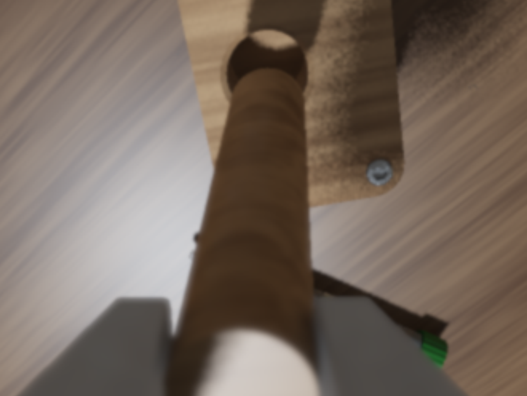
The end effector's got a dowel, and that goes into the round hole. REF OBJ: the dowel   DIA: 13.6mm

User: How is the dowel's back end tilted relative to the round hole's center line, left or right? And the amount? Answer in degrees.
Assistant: 1.6° left
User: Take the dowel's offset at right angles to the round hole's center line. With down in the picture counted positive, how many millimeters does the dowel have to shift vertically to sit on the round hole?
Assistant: -1.3 mm
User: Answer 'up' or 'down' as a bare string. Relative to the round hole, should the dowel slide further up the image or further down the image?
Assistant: up
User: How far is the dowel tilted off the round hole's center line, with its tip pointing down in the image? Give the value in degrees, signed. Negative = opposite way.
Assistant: -0.7
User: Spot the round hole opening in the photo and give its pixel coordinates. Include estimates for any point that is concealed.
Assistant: (267, 75)
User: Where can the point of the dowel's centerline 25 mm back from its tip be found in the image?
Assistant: (263, 150)
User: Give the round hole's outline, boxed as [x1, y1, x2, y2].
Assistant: [226, 31, 308, 117]
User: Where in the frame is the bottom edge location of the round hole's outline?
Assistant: (266, 117)
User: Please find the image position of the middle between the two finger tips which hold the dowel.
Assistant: (242, 345)
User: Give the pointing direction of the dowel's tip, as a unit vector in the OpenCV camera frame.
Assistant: [0.05, -0.55, 0.84]
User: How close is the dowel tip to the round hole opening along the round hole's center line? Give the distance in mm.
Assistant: Hard to tell from nearly end-on: roughly 6 to 25 mm. A look from the side would help.
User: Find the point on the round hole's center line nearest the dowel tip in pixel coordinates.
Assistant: (267, 99)
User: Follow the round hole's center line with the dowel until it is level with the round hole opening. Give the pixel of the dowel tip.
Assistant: (267, 82)
